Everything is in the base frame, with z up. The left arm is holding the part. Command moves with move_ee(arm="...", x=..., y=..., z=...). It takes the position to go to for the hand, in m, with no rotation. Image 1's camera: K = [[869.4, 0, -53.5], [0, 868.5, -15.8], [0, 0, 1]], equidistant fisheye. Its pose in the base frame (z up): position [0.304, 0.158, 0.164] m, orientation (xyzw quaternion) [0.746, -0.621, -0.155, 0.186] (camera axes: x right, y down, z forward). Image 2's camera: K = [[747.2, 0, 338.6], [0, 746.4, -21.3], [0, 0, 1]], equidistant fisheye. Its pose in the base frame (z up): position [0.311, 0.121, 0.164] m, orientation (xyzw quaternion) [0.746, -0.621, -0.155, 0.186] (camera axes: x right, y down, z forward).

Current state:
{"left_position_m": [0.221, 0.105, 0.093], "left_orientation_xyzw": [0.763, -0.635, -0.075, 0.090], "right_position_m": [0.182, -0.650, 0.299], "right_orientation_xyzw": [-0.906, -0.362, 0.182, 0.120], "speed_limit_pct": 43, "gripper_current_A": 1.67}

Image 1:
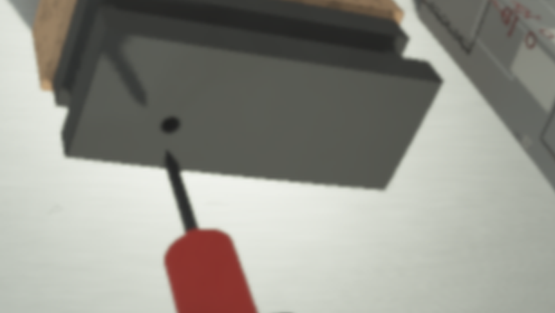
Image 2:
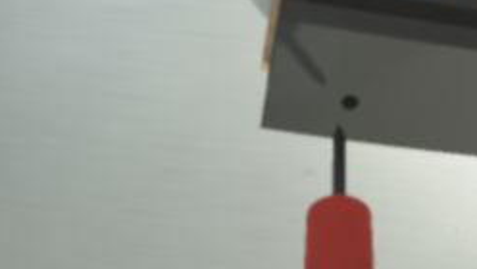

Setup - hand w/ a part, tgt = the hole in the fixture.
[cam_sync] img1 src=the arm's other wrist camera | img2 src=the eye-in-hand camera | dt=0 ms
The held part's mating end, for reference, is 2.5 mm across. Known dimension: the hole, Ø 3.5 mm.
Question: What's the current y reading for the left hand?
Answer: 0.105
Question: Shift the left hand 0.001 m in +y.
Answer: move_ee(arm="left", x=0.221, y=0.106, z=0.093)
